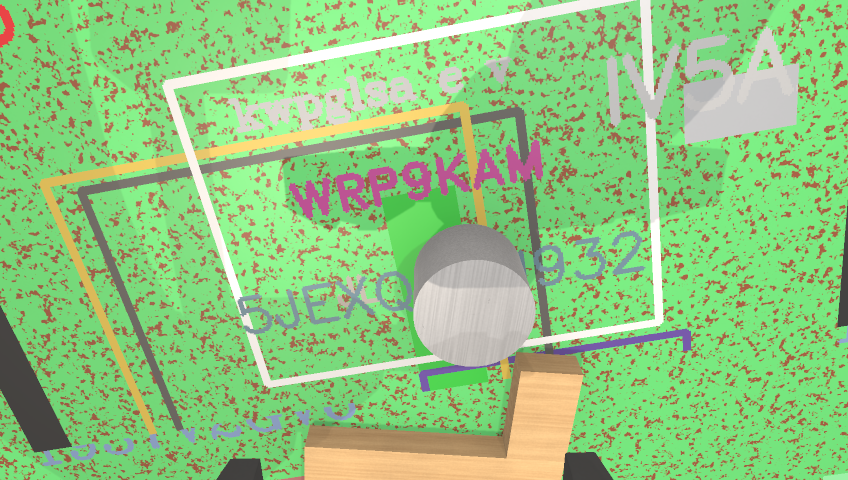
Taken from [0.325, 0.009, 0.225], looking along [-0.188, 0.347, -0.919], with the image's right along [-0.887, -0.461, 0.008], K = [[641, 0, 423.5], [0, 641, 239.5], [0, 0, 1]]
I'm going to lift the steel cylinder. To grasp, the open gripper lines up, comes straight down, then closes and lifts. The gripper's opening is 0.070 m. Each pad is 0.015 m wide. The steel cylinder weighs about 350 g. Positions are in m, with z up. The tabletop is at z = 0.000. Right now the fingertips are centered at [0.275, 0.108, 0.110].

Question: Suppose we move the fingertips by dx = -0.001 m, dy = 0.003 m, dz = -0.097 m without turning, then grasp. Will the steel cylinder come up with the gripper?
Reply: No.

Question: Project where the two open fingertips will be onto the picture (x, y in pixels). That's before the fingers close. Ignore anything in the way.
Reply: [320, 297] and [506, 294]

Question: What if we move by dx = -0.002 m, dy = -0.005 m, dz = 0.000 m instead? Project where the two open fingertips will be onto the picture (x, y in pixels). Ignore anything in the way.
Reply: [279, 472] and [580, 466]

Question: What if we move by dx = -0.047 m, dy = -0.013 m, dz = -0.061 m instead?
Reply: [452, 367] and [665, 363]

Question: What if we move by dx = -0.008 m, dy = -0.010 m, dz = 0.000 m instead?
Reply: [310, 465] and [613, 459]

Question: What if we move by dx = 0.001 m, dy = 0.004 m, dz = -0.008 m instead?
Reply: [262, 468] and [545, 462]

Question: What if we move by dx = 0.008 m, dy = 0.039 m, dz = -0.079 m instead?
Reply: [251, 387] and [442, 383]
